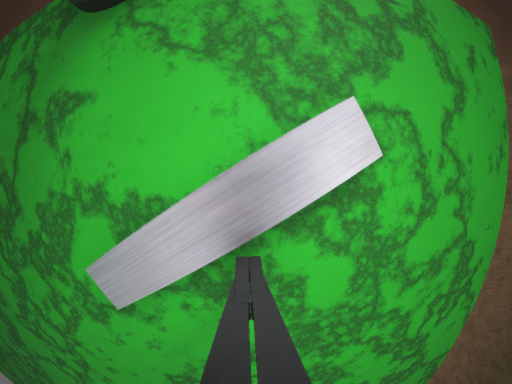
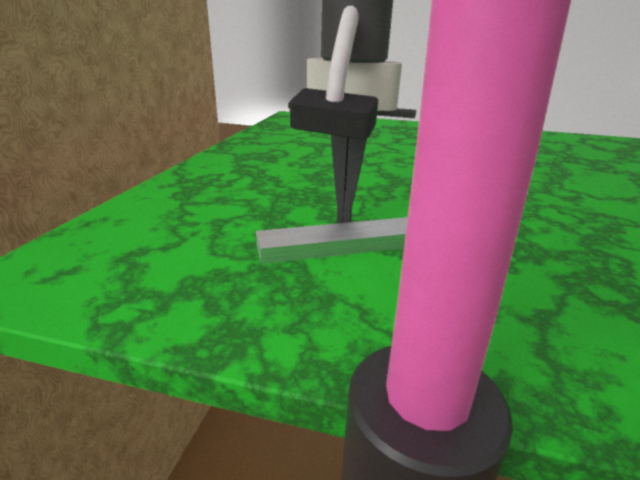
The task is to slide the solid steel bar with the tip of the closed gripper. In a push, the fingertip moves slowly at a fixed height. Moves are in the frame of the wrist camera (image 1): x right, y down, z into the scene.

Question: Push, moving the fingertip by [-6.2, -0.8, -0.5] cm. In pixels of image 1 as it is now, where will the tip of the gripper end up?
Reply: [150, 249]

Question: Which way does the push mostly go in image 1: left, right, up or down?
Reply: left

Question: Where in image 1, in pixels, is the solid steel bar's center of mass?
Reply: [213, 218]

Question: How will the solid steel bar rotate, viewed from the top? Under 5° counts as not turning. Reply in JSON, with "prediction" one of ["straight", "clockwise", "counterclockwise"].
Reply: {"prediction": "clockwise"}
